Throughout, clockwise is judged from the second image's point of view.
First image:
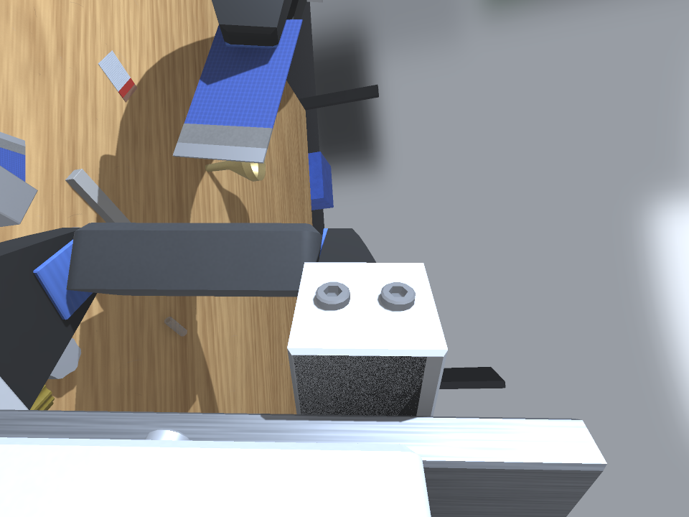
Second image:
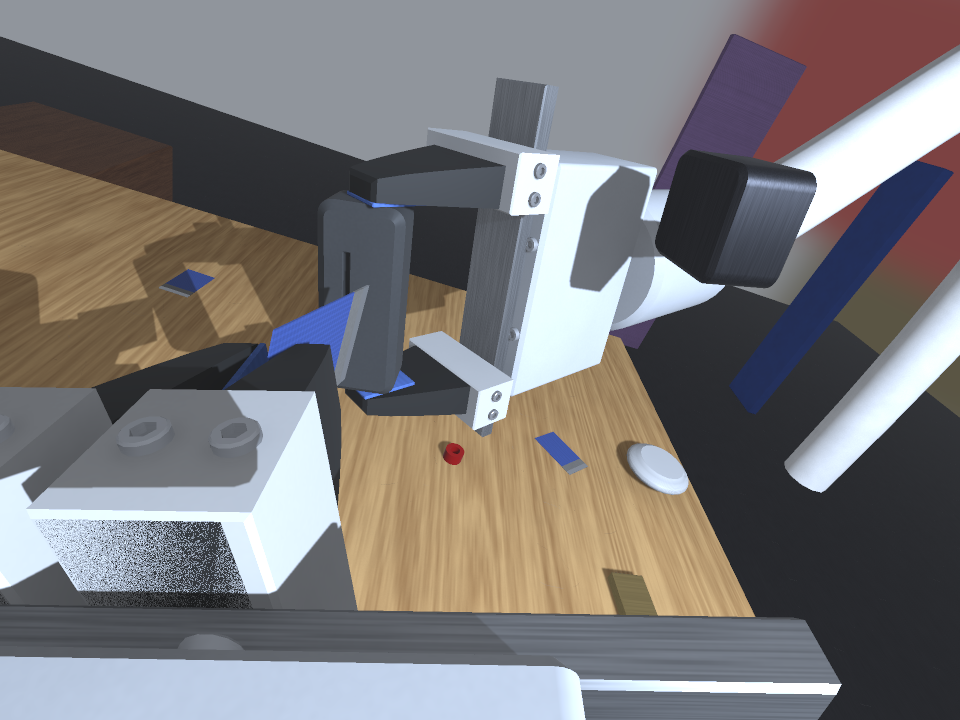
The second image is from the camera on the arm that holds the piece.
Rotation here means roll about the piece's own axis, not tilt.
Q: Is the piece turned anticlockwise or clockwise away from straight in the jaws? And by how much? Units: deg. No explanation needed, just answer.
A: 18° clockwise

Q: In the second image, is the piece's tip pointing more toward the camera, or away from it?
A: away
